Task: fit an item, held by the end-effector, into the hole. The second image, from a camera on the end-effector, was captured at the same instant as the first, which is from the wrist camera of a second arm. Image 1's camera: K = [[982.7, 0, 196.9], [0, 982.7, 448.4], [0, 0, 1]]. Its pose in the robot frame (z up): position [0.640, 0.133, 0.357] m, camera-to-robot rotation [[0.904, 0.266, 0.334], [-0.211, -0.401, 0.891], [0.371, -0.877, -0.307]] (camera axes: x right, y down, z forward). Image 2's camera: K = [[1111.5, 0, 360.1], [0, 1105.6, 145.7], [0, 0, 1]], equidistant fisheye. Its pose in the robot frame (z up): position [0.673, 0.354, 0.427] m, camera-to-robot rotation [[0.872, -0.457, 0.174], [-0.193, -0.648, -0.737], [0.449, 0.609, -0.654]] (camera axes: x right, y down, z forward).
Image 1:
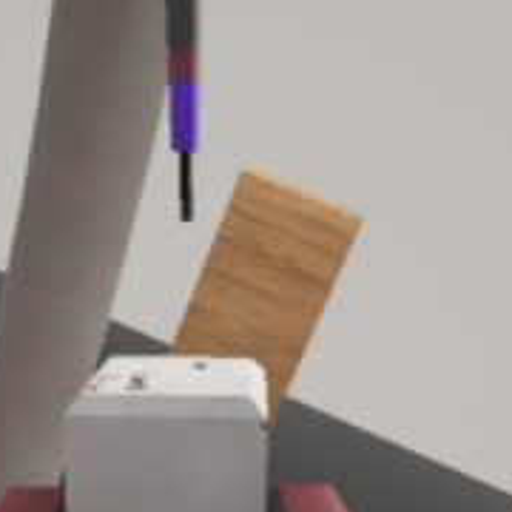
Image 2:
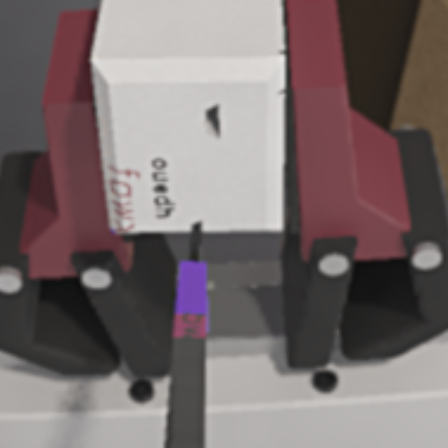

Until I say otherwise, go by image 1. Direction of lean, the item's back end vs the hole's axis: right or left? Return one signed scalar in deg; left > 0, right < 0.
1
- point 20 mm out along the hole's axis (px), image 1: (199, 214)
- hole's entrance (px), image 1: (199, 365)
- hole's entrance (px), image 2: (212, 121)
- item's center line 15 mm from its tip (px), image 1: (184, 99)
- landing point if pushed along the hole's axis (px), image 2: (199, 131)
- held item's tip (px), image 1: (186, 221)
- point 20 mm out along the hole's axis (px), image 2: (210, 229)
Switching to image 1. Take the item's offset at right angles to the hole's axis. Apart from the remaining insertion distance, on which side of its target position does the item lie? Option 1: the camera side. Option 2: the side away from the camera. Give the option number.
1
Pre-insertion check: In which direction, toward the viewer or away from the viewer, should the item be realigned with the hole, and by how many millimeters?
Away from the viewer, 1 mm
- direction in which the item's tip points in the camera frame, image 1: [0.01, 0.97, 0.23]
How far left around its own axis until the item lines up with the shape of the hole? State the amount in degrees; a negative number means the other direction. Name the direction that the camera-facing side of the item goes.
-2
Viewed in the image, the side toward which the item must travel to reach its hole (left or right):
Right
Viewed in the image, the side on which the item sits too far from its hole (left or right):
Left
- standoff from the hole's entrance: 19 mm
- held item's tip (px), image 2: (196, 234)
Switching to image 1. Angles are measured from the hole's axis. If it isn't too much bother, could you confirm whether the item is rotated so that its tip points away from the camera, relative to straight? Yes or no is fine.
No
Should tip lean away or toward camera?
away
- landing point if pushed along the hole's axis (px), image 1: (186, 367)
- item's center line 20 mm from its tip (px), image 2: (190, 365)
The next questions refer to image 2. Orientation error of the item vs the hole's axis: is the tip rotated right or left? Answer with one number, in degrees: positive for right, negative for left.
1
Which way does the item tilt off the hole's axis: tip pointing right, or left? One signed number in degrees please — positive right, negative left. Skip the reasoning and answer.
1
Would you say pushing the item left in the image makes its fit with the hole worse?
Yes
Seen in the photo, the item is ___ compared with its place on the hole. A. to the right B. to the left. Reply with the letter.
B
